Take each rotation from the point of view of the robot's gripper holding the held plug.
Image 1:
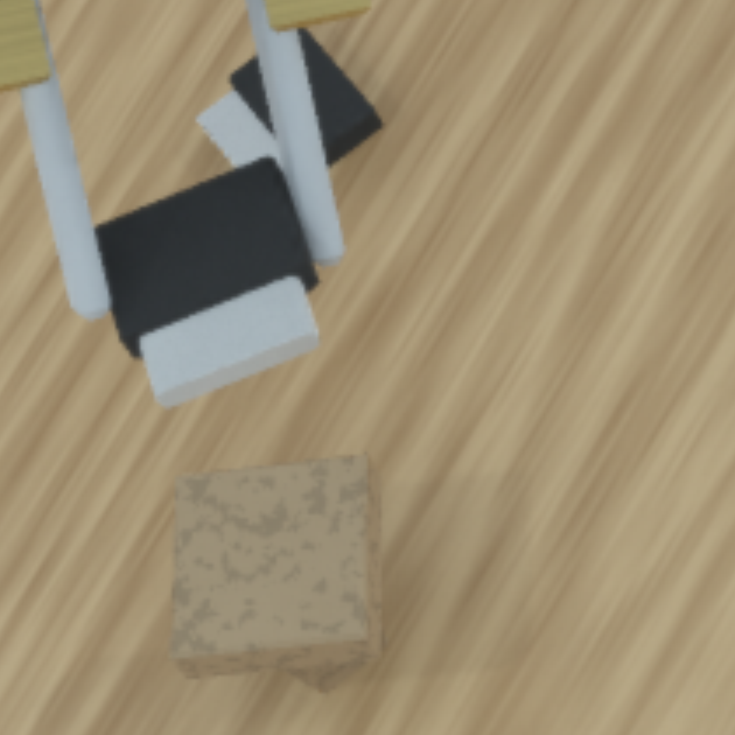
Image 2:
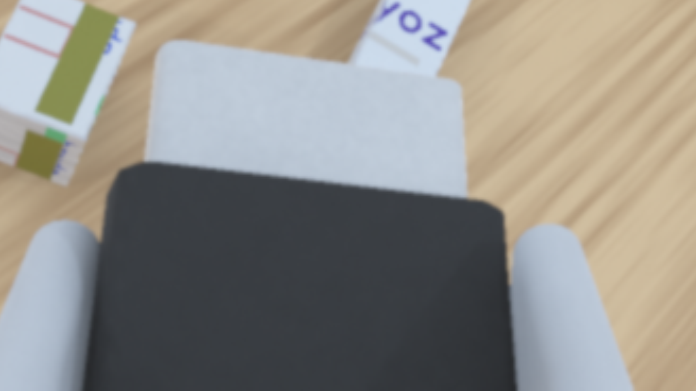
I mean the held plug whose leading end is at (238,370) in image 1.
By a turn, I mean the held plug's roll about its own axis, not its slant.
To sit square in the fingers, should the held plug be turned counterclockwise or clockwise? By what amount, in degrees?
16° counterclockwise
